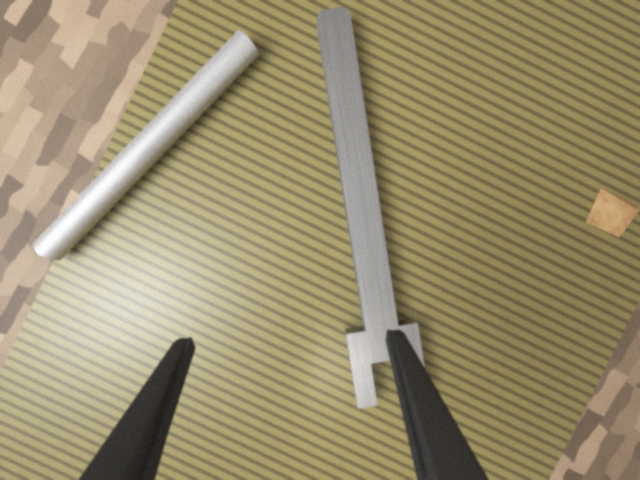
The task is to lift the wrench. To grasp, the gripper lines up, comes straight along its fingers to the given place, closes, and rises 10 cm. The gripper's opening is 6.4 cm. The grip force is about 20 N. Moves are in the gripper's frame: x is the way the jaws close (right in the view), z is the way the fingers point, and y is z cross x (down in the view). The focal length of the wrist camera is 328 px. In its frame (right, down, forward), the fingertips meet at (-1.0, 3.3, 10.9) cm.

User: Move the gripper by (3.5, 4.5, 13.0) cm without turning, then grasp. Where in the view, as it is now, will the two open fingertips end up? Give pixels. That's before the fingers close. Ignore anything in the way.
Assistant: (306, 229) and (393, 226)

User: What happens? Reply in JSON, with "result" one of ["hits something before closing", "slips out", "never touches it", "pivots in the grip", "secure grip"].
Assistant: {"result": "secure grip"}

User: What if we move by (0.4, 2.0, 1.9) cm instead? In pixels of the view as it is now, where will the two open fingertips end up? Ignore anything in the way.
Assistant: (228, 334) and (382, 328)

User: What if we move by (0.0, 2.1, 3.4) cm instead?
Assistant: (226, 308) and (367, 302)
